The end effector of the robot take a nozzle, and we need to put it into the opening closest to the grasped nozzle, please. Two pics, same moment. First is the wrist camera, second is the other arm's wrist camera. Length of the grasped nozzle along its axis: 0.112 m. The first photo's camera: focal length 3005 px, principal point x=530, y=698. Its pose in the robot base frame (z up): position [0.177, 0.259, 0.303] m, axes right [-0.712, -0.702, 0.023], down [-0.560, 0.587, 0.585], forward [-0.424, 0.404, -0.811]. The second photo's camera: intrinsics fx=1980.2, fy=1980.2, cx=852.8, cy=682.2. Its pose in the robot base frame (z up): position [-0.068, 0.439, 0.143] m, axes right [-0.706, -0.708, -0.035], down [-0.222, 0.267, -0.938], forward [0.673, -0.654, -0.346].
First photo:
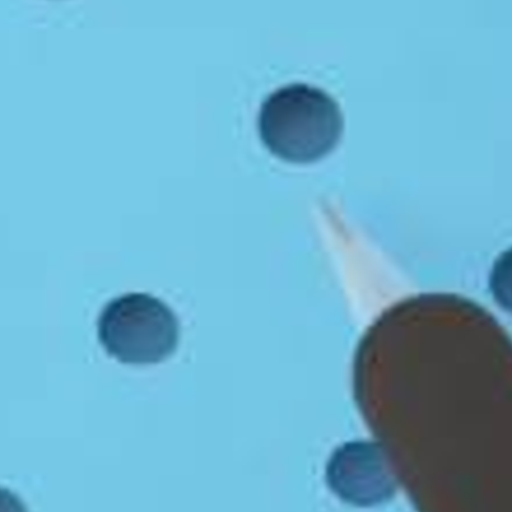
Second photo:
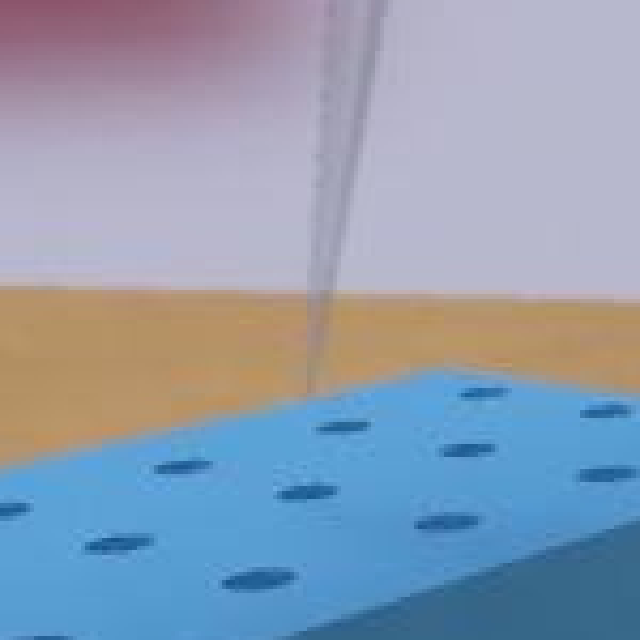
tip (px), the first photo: x=319, y=204
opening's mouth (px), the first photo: x=300, y=124
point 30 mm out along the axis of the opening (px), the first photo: x=282, y=313
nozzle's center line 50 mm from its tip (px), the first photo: x=452, y=403
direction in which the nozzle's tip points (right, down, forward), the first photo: [-0.22, -0.38, 0.90]
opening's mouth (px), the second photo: x=307, y=493
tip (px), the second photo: x=307, y=393
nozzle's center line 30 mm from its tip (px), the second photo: x=346, y=96
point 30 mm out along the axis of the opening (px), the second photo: x=268, y=201
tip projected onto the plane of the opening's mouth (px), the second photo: x=320, y=495
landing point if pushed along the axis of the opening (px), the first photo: x=324, y=140
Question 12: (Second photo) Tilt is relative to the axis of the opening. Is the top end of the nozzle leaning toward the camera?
No
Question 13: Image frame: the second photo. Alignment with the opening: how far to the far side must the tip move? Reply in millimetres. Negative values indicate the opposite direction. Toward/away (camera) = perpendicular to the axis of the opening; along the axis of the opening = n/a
+2
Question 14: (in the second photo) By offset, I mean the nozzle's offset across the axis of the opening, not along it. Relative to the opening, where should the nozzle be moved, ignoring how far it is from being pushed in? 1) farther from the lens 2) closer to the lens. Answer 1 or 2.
1
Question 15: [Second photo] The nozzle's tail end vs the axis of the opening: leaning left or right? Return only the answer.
right
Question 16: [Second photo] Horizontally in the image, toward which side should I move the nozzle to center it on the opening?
The left.
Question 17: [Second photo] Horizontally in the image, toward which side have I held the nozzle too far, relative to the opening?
The right.
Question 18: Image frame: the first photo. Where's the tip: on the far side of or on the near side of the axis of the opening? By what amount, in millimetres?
far side, 1 mm
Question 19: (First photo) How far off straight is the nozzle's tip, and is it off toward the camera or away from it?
14°, away from the camera
